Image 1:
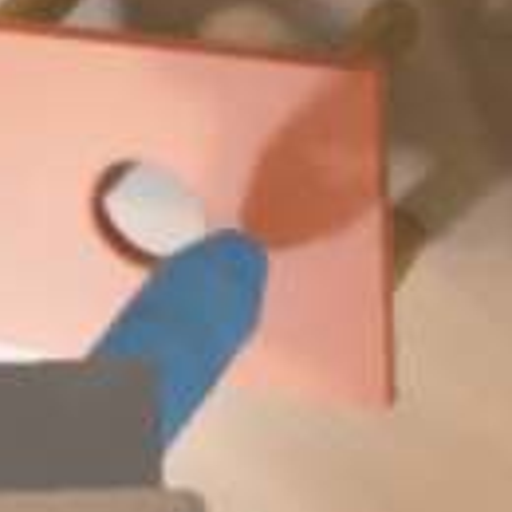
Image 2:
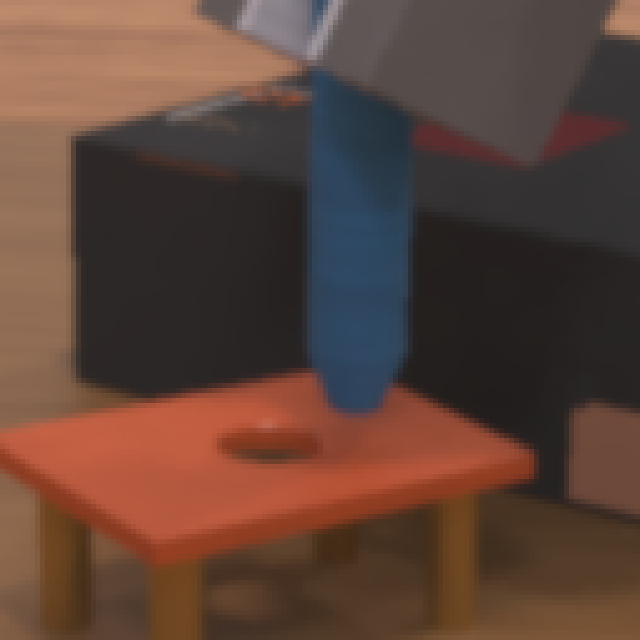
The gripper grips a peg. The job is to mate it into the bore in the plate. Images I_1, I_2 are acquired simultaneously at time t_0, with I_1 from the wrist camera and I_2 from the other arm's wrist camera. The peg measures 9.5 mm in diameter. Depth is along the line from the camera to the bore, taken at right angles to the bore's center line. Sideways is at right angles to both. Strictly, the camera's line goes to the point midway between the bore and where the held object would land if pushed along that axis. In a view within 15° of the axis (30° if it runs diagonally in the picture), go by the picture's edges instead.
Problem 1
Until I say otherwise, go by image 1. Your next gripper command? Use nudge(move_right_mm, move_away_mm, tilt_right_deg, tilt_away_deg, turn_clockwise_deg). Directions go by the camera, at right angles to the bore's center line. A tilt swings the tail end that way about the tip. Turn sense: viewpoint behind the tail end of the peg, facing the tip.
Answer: nudge(-7.9, 5.2, 0, -8, 0)
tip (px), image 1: (238, 257)
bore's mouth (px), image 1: (146, 216)
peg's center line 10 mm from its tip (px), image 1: (180, 332)
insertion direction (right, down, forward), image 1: [0.44, -0.58, 0.69]
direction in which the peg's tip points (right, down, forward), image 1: [0.49, -0.65, 0.58]
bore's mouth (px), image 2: (269, 442)
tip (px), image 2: (354, 402)
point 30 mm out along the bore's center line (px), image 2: (273, 139)
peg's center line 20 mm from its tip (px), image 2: (360, 214)
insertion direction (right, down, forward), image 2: [-0.08, 0.91, 0.40]
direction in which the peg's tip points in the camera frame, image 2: [-0.10, 0.85, 0.52]
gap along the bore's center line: 3 mm
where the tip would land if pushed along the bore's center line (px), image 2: (353, 428)
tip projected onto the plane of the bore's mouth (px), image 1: (251, 239)

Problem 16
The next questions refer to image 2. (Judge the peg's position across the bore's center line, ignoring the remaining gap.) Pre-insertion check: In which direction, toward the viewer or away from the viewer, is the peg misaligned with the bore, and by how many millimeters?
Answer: Away from the viewer, 5 mm

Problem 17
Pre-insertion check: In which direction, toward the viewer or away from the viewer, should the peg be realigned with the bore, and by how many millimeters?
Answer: Toward the viewer, 5 mm
